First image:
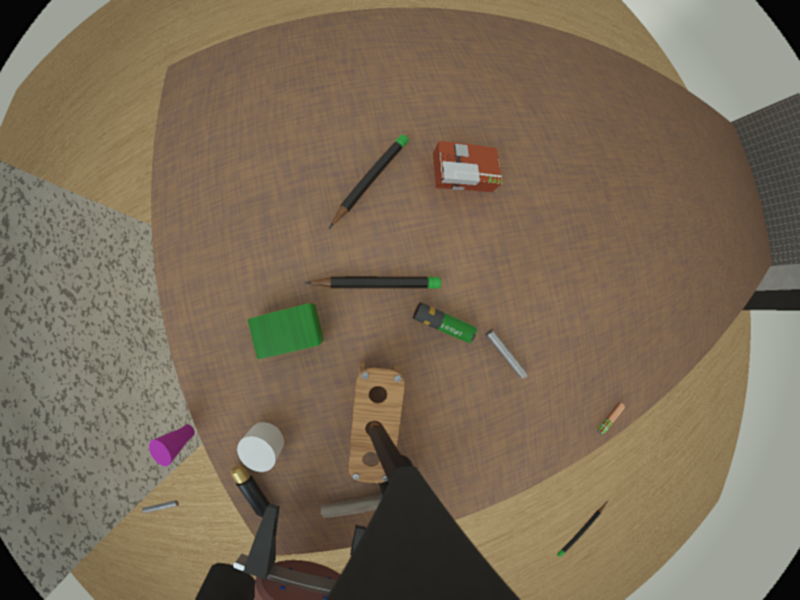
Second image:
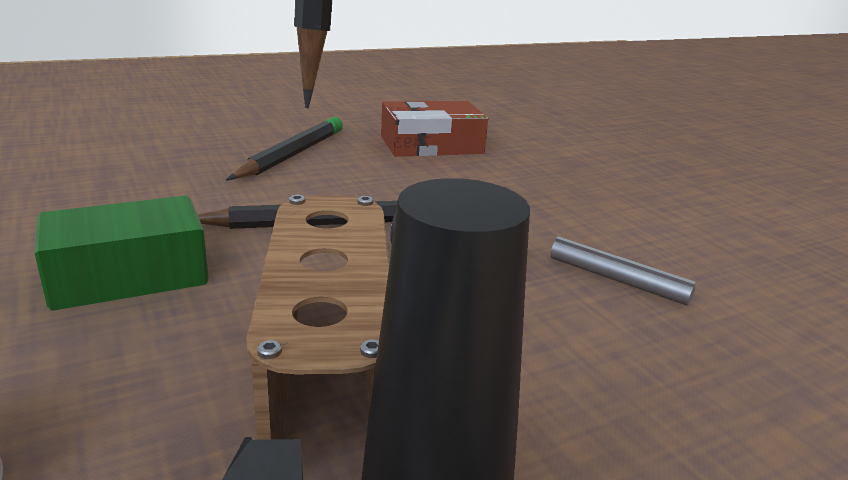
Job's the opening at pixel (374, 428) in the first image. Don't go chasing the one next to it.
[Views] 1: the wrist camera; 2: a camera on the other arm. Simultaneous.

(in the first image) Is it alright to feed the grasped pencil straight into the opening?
No. Swing the grasped pencil's tail end 5.7° left and 6.4° away from the camera, pivoting on its leading end. Move the grasped pencil 20 mm away from the camera. Then guide it straight in.
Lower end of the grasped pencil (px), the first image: [372, 421]
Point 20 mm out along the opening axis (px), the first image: [376, 441]
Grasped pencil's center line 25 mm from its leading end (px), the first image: [379, 435]
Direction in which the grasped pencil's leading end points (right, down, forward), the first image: [-0.23, 0.12, 0.96]
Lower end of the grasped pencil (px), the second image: [306, 107]
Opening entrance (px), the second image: [324, 259]
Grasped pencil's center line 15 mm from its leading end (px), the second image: [310, 49]
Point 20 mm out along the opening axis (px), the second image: [323, 188]
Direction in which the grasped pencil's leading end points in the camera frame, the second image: [-0.12, 0.94, 0.32]
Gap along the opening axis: 35 mm
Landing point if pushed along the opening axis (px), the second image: [309, 226]
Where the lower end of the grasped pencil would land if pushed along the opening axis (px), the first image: [369, 401]
